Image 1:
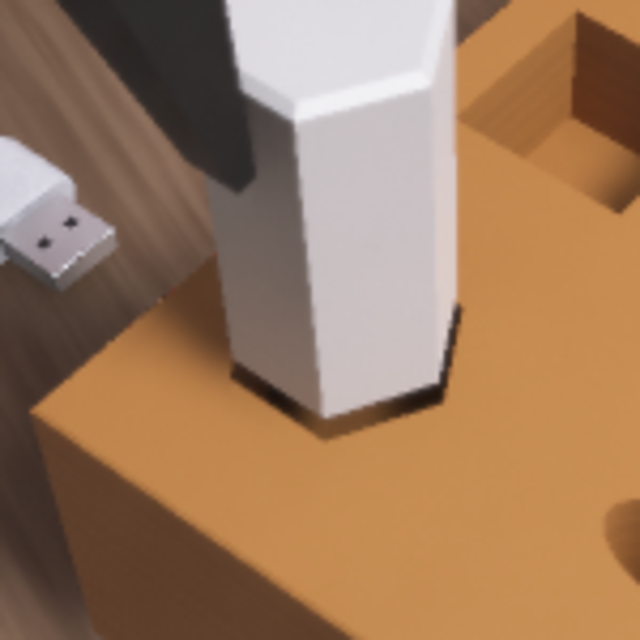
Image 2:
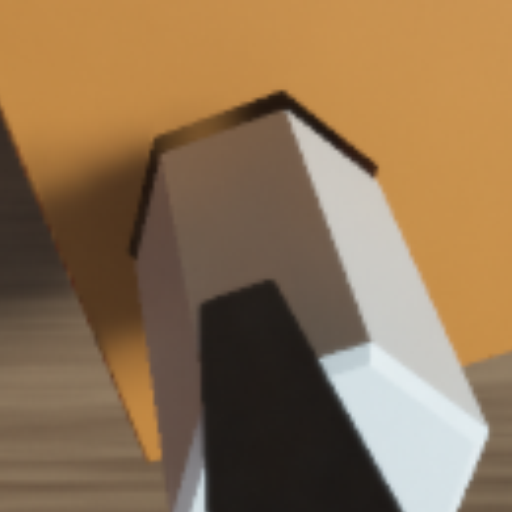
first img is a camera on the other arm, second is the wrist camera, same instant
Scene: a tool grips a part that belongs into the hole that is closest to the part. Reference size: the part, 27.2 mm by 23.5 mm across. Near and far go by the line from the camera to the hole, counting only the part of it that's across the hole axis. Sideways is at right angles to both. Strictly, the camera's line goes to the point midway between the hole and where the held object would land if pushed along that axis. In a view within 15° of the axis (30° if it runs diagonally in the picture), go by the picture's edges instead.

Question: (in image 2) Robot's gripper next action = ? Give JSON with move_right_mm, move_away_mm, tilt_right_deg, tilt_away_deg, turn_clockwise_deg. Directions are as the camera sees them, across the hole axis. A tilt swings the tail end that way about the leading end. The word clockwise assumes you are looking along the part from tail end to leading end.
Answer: {"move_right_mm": 0.0, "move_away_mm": 0.0, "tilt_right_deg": 0, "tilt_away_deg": 0, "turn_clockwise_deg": 0}
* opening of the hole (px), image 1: (348,342)
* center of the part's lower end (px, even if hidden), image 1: (347,330)
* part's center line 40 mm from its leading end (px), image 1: (328,86)
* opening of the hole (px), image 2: (250,210)
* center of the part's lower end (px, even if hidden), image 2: (252,219)
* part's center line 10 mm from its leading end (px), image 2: (264,262)
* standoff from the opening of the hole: 2 mm
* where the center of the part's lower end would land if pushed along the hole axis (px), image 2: (249,210)
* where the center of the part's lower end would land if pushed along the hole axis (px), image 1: (348,342)

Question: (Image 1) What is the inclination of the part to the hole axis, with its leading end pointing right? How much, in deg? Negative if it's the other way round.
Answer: 0
